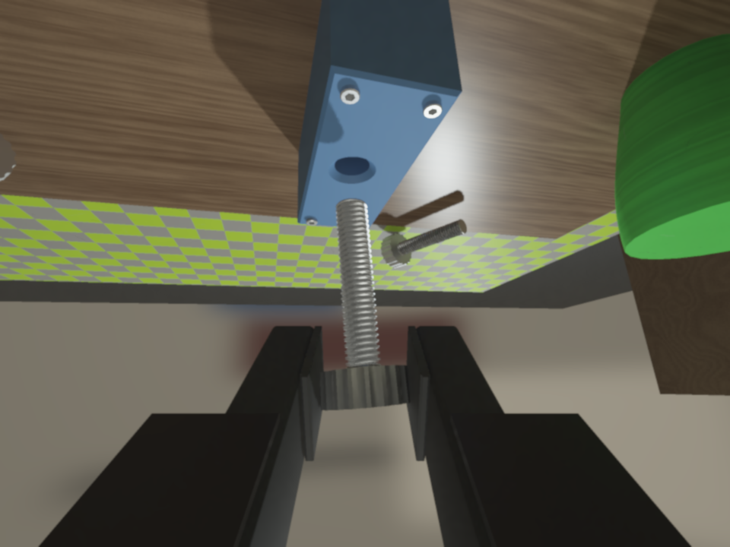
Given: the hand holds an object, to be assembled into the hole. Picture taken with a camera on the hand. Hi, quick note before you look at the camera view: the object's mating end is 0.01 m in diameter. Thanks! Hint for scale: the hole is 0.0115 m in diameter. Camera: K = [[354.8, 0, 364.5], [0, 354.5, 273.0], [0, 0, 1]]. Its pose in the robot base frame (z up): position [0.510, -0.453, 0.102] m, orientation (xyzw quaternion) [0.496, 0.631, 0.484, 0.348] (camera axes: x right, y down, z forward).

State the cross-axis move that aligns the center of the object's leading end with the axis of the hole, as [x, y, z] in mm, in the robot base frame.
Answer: [-0.4, 0.7, 0.0]
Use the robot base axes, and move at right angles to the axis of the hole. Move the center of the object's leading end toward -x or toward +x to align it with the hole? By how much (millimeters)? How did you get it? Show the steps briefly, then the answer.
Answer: Move to the right ≈ 0.8 mm, along [-0.25, 0.97, 0.00]
Move further from the camera ≈ -0.3 mm, along [0.97, 0.25, 0.00]
x: 0.8 × -0.25 + -0.3 × 0.97 = -0.5 mm
Final answer: 0.5 mm -x
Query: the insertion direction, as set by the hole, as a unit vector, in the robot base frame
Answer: [0.00, 0.00, -1.00]
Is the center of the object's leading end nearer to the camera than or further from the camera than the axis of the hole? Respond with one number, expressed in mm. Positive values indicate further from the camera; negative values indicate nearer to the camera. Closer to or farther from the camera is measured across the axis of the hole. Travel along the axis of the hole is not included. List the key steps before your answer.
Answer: Leading end at (351,205), hole at (352,171)
Gap along the axis ≈ 12.3 mm
Pushed straight in, it lands at (349,171)
Its miss has a component of 0.4 px further from the camera
Scale that way ≈ 1.74 px/mm
Offset = 0.4 / 1.74 = 0.2 mm
Final answer: 0.2
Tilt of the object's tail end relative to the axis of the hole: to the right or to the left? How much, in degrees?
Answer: 2 deg right
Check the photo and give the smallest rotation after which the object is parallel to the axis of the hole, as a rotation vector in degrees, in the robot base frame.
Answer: [2, 2, 0]
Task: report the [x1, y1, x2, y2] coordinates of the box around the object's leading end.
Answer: [335, 197, 366, 212]
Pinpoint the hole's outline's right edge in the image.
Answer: (369,170)
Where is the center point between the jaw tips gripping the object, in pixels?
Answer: (364,362)
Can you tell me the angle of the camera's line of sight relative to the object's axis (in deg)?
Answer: 61
